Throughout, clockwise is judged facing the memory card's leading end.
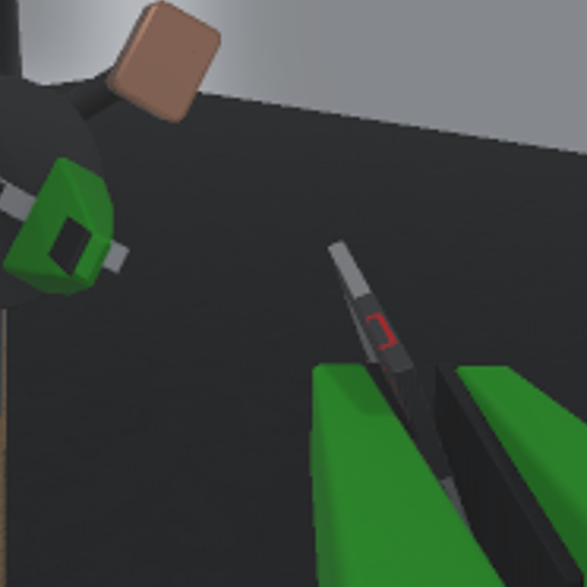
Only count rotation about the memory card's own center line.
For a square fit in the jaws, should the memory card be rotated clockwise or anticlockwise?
Anticlockwise
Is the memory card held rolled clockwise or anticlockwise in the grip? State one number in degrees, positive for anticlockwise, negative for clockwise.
-20
